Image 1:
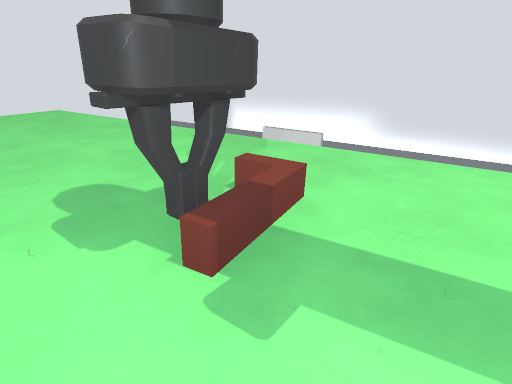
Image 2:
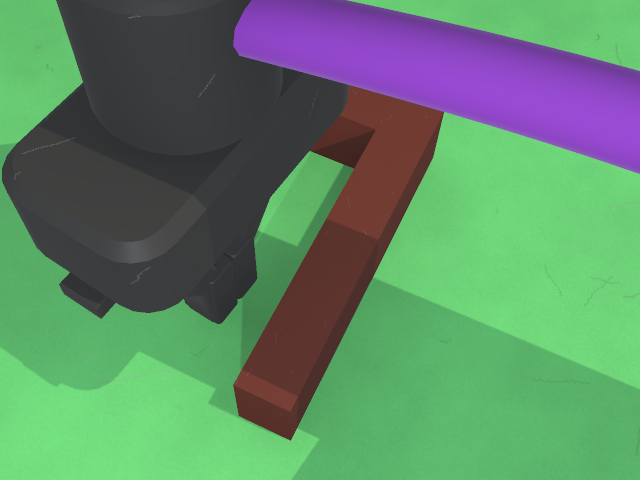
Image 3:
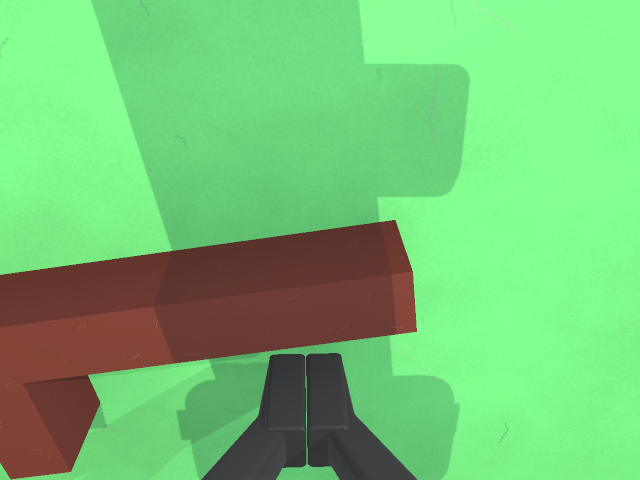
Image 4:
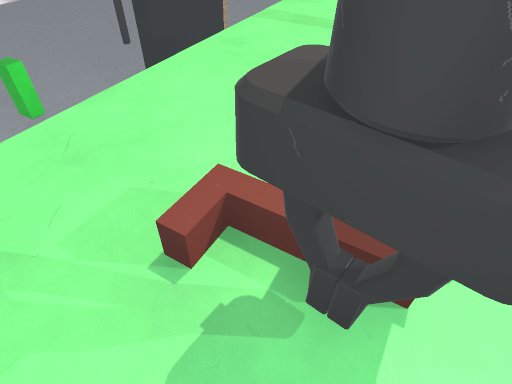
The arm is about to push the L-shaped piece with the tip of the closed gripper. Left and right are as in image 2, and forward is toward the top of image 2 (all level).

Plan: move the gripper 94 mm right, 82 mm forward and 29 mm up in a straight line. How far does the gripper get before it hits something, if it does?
About 37 mm
